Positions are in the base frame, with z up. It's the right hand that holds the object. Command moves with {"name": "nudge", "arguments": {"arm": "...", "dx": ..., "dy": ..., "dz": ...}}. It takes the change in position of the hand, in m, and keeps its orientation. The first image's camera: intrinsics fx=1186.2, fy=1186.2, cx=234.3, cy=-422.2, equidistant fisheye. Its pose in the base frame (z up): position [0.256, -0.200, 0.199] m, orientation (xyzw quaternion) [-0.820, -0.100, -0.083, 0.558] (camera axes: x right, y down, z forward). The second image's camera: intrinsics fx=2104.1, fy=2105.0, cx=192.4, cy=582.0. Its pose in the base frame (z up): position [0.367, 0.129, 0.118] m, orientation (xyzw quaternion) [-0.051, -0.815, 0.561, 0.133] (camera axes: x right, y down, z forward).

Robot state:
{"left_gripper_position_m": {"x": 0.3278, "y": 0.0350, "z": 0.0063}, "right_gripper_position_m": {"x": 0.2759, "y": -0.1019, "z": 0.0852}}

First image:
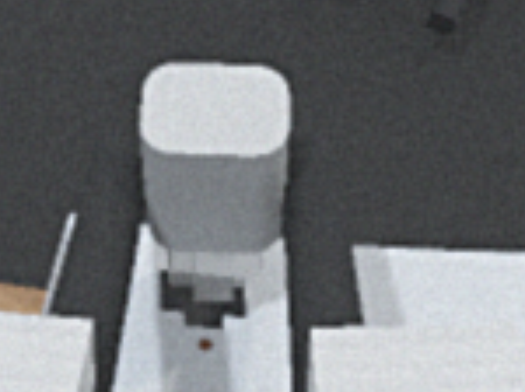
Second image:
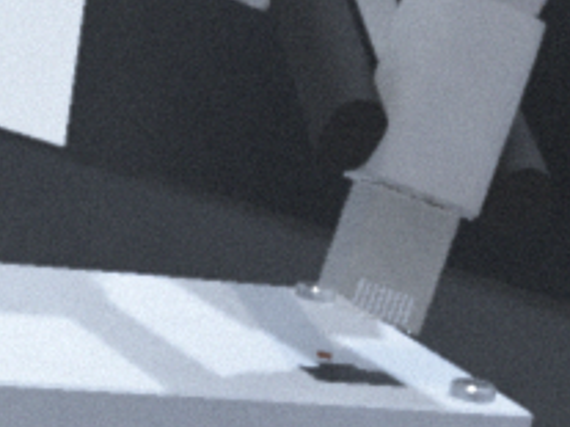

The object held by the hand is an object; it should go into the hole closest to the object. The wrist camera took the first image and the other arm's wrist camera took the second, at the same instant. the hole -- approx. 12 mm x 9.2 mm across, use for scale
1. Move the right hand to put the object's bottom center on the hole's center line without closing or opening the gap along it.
{"name": "nudge", "arguments": {"arm": "right", "dx": 0.0002, "dy": 0.0000, "dz": 0.0000}}
